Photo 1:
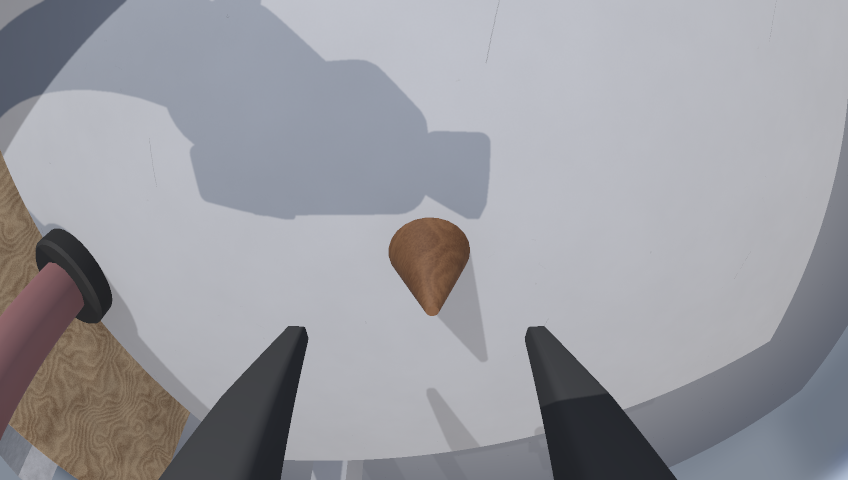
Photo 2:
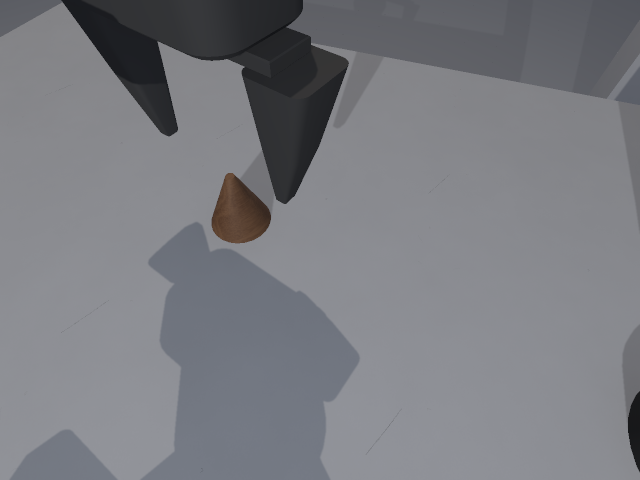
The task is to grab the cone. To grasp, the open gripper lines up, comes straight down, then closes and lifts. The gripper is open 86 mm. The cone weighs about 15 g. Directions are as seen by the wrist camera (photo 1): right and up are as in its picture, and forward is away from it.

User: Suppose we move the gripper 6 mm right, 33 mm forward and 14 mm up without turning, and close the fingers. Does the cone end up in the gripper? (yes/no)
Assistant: yes
